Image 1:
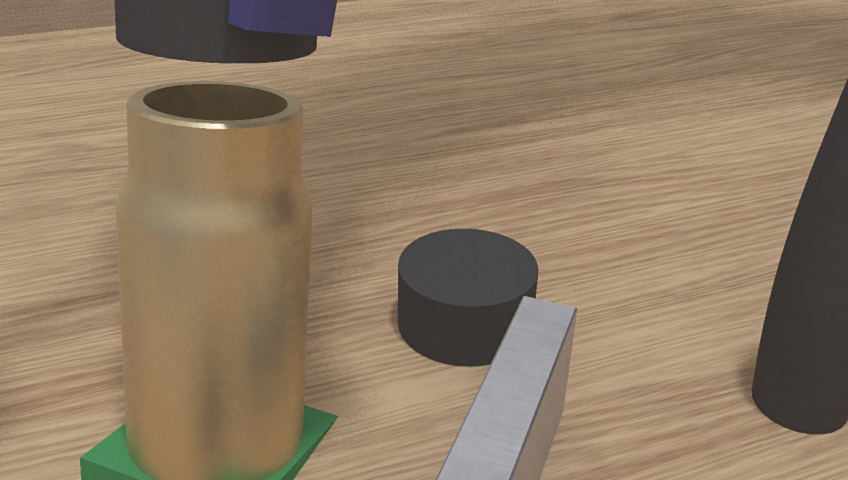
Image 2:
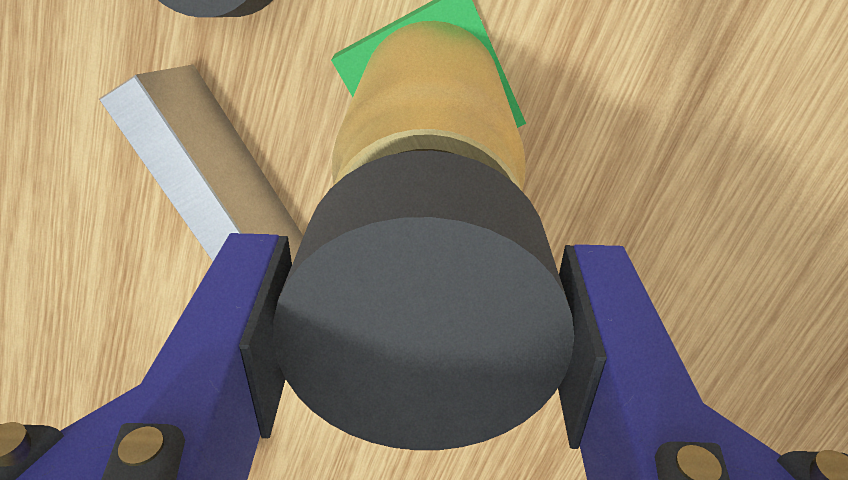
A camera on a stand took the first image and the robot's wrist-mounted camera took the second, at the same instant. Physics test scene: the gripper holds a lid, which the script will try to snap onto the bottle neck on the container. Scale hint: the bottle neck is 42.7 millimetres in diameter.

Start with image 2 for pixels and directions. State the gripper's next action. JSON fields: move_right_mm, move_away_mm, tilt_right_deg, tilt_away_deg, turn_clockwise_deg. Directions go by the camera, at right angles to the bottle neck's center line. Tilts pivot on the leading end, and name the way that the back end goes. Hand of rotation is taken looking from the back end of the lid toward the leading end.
{"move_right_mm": -0.1, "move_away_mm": -0.6, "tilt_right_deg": 0, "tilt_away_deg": 0, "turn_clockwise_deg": 0}
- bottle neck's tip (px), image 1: [216, 100]
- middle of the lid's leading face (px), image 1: [218, 42]
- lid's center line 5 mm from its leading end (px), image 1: [218, 21]
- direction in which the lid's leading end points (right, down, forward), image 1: [-0.09, 0.92, 0.38]
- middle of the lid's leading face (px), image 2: [425, 264]
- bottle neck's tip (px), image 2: [426, 225]
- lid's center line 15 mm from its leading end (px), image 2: [424, 311]
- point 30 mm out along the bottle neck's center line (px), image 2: [423, 310]
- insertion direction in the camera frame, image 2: [0.02, -0.51, 0.86]
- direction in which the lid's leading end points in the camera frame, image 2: [0.02, -0.51, 0.86]
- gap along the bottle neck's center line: 14.5 mm
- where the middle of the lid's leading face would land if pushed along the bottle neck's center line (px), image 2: [426, 227]
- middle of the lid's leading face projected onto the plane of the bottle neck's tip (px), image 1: [218, 100]
